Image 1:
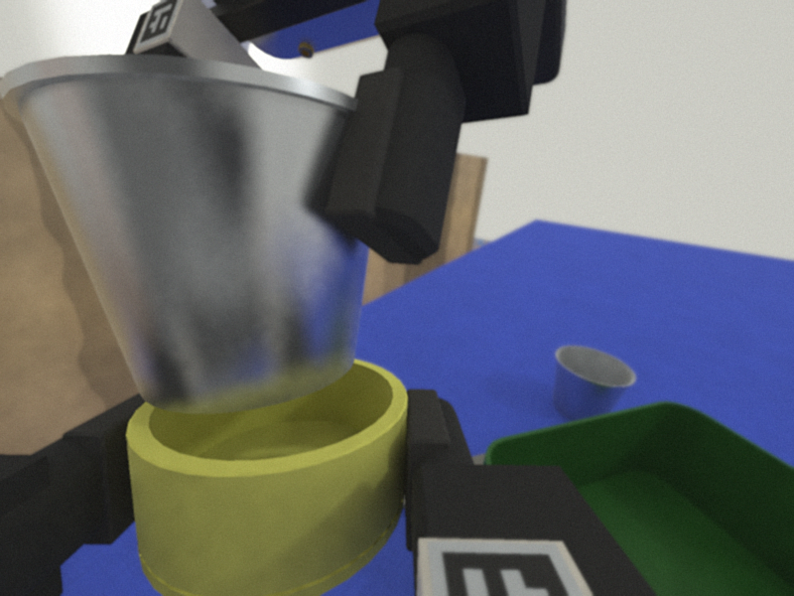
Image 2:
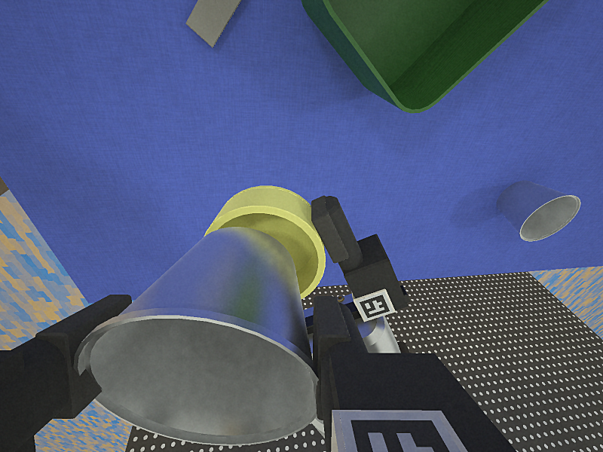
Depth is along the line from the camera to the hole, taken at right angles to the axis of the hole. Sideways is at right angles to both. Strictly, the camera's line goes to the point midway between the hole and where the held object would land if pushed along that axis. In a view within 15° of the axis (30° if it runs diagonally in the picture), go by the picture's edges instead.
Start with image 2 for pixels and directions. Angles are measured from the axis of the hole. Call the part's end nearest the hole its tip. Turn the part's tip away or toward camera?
away
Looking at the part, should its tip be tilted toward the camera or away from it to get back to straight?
away
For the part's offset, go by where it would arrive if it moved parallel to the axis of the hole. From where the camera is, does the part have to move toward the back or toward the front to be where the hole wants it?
front
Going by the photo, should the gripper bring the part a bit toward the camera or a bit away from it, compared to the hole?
A bit toward the camera, 2.5 mm.
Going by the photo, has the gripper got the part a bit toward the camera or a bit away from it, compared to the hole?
A bit away from the camera, 2.5 mm.
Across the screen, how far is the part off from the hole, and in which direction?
7.4 mm to the left
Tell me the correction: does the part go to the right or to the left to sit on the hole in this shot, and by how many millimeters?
To the right, 7.4 millimeters
